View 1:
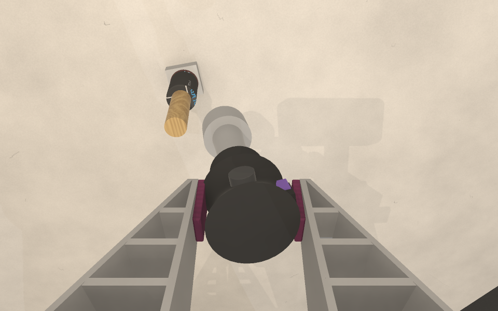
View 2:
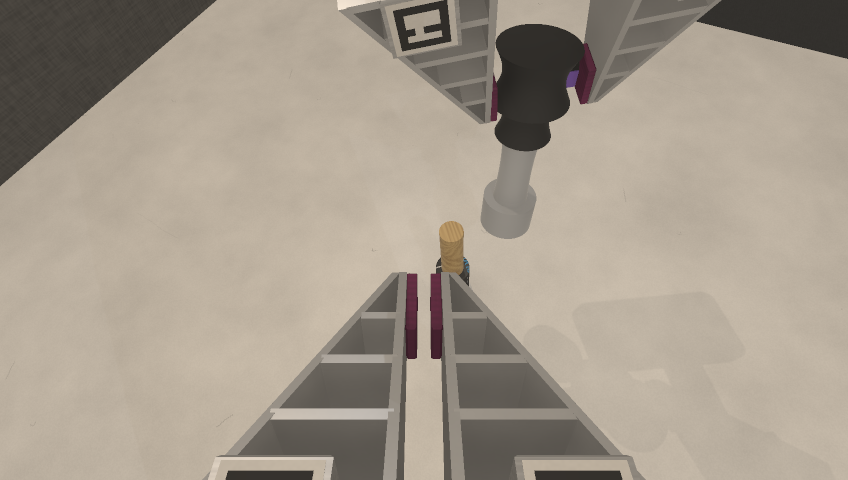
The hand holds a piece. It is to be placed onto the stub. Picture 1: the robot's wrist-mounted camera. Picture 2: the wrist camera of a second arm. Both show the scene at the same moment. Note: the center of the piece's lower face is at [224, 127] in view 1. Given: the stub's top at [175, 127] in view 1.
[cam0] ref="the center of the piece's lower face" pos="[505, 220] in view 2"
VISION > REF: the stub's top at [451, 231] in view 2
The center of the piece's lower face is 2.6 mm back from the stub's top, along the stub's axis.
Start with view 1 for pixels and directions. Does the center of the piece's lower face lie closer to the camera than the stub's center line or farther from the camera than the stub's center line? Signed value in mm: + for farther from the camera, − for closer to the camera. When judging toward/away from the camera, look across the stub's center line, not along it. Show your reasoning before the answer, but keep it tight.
View 1: leading end at [224, 127], stub at [175, 127]
View 2: leading end at [505, 220], stub at [451, 231]
Let g be the gap along the axis, d the offset away from view 1's camera, and s the offset to the right in view 1
s ≈ 24.2 mm
In view 1 it looks -5.1 mm out along the axis: 0.48 g + 0.87 d - 0.12 s = -5.1
In view 2 it looks 4.2 mm out along the axis: 0.52 g - 0.85 d - 0.02 s = 4.2
Solving: g = 2.6 mm, d = -3.9 mm
So: -3.9
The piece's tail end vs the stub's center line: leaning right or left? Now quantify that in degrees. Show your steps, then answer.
Leading end at [224, 127]
50 mm back along its center line: [237, 172]
If it were straight, that would be at [227, 188]
The difference has a component of 8.3 px right
At about 2.64 px/mm, that's 8.3 / 2.64 = 3.1 mm
Its tail end leans asin(3.1 / 50) = 4° that way, so its leading end points left
So: 4° right
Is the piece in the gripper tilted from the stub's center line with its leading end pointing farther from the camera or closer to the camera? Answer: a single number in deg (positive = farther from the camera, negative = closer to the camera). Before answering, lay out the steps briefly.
Leading end at [224, 127]
50 mm back along its center line: [237, 172]
If it were straight, that would be at [227, 188]
The difference has a component of 16.0 px closer to the camera
At about 2.15 px/mm, that's 16.0 / 2.15 = 7.4 mm
Its tail end leans asin(7.4 / 50) = 9° that way, so its leading end points farther from the camera
So: 9
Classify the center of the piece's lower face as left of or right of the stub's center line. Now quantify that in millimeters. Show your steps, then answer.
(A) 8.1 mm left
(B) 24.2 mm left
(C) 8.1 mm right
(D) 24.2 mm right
Leading end at [224, 127], stub at [175, 127]
Gap along the axis ≈ 2.6 mm
Pushed straight on, it lands at [224, 124]
Its miss has a component of 48.5 px right
Scale that way ≈ 2.0 px/mm
Offset = 48.5 / 2.0 = 24.2 mm
So: D
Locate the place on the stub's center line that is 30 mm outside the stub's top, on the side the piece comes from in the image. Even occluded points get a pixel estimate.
[169, 160]
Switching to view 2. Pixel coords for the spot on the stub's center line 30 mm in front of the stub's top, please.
[450, 192]
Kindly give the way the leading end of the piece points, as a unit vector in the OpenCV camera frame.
[0.00, 0.63, 0.78]
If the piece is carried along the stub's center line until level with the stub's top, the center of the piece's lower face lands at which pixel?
[504, 223]
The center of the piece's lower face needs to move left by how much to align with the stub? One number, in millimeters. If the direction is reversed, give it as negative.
23.8
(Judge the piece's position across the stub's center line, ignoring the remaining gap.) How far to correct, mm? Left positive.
23.8 mm
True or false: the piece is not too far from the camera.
False
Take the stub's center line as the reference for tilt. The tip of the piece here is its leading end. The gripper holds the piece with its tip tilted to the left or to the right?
The tip is tilted to the left.
